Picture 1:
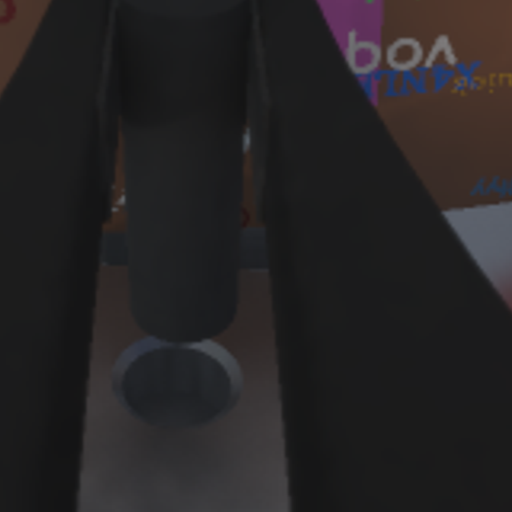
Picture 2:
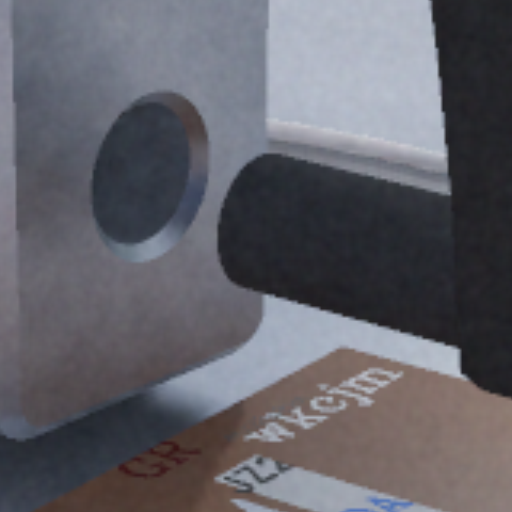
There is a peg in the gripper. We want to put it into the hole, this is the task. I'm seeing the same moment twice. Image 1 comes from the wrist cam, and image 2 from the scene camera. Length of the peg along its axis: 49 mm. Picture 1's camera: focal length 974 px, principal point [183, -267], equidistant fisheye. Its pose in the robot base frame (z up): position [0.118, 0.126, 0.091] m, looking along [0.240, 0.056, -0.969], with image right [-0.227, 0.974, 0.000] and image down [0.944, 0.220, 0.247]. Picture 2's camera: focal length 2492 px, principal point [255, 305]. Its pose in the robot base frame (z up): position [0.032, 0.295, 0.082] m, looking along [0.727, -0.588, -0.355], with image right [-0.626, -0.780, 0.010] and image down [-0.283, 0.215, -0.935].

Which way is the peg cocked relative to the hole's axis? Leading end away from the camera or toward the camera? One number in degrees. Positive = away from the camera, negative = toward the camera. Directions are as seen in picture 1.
+0.2
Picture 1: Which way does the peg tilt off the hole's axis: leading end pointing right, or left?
Right
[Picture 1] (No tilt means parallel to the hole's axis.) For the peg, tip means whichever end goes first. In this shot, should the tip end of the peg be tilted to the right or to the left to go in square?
It should be tilted to the left.
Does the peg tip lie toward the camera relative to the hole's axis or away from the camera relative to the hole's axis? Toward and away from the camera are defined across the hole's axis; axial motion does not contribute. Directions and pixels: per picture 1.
Away
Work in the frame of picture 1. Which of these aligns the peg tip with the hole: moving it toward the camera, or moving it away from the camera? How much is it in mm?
1.3 mm toward
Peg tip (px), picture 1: [183, 304]
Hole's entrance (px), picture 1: [177, 379]
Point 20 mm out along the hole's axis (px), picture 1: [183, 285]
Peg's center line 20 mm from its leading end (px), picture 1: [183, 193]
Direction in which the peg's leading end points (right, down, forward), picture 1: [0.00, 0.97, 0.25]
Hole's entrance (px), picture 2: [151, 177]
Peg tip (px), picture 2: [260, 220]
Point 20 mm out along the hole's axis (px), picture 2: [301, 219]
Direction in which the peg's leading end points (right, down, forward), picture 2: [-0.79, -0.23, 0.58]
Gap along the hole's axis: 14.9 mm
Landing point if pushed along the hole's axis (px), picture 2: [150, 189]
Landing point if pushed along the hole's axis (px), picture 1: [178, 372]
